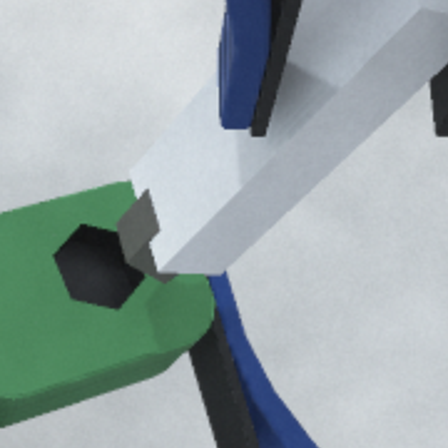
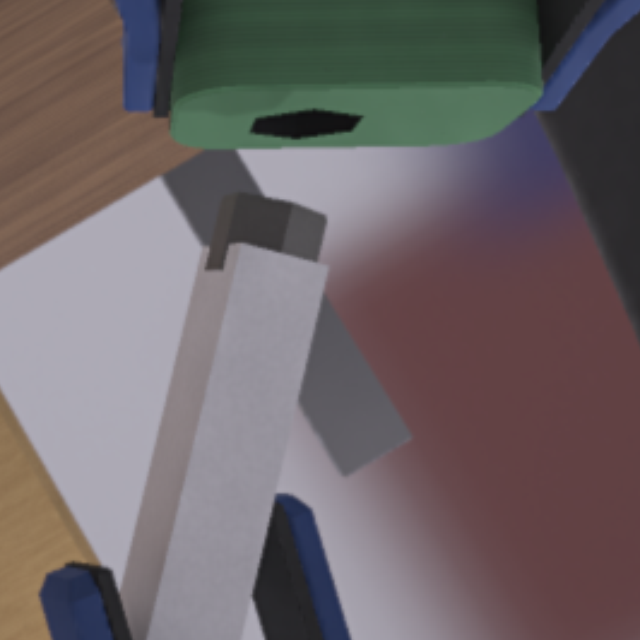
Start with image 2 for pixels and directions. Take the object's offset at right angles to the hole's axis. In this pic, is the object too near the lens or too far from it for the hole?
Too near
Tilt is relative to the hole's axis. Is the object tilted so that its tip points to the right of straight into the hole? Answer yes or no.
yes
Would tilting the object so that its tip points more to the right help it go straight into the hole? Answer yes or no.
no
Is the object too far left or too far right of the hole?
left
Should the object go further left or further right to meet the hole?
right
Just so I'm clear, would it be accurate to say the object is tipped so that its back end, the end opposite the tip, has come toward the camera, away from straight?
No
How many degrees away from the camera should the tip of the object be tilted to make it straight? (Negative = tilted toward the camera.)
2.3°
